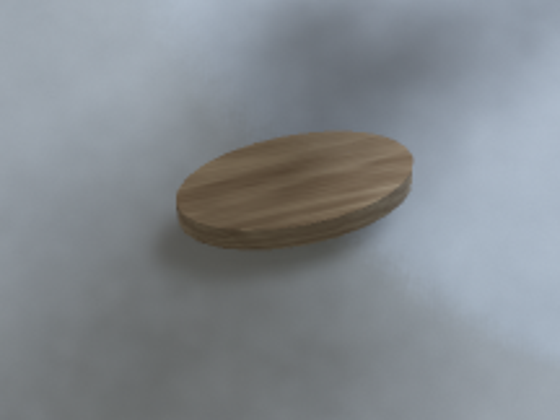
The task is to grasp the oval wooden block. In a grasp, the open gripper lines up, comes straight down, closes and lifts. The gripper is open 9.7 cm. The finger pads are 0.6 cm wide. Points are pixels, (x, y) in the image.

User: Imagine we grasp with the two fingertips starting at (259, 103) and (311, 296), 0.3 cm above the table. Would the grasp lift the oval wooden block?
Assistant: Yes.
